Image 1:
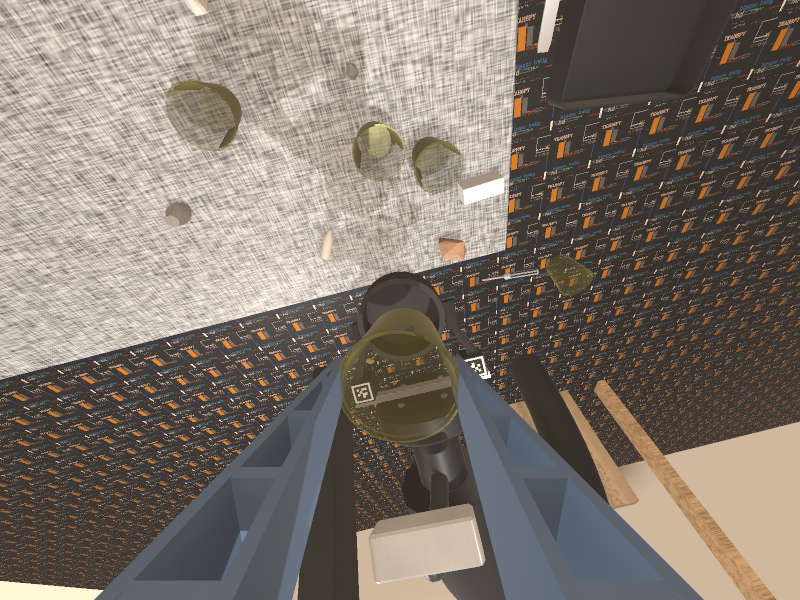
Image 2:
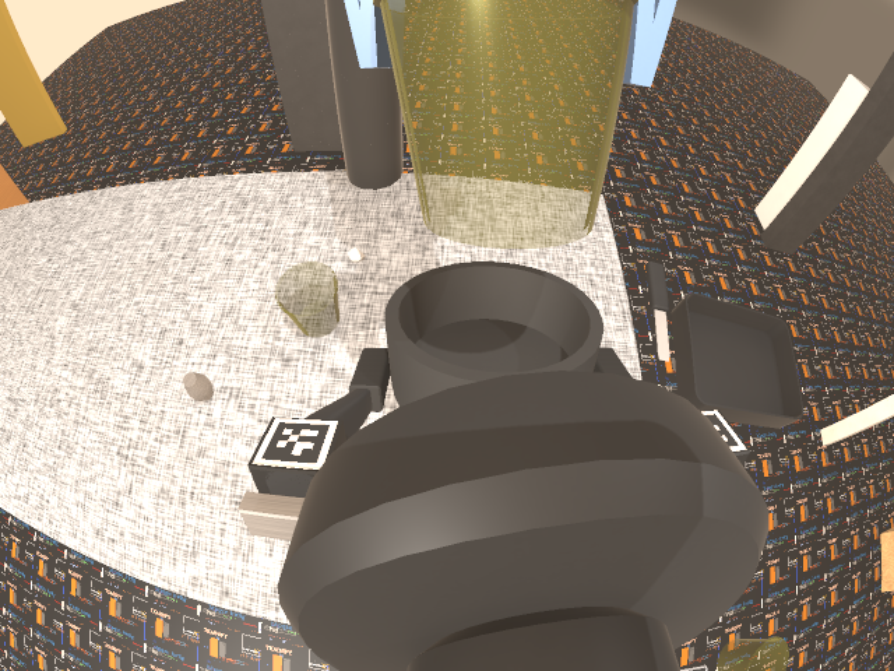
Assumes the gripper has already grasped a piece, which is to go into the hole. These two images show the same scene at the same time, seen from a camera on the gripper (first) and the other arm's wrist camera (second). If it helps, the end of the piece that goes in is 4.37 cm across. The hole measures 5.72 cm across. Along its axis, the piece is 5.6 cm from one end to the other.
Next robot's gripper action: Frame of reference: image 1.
Tilt the piece's back end 2.4° to the right, pivoting on its leading end. Then slide it straight in.
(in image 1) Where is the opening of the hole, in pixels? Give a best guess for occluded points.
[401, 321]
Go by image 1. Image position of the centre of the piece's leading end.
[403, 339]
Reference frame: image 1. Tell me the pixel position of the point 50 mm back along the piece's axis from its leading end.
[399, 382]
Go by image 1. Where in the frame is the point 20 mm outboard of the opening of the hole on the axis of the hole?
[400, 331]
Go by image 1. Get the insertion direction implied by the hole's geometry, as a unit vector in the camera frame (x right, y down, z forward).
[0.02, -0.26, 0.96]
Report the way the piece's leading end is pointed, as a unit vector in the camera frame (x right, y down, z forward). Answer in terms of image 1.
[0.06, -0.27, 0.96]
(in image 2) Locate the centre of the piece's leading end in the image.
[508, 215]
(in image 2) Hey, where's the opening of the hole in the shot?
[495, 308]
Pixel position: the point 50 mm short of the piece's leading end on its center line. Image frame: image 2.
[507, 18]
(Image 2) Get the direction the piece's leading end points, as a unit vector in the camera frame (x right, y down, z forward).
[0.04, 0.81, 0.58]
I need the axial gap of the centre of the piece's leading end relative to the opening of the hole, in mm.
30 mm
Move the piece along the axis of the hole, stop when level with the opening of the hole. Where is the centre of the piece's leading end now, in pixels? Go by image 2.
[501, 312]
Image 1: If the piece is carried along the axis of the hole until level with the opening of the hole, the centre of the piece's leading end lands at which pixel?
[403, 323]
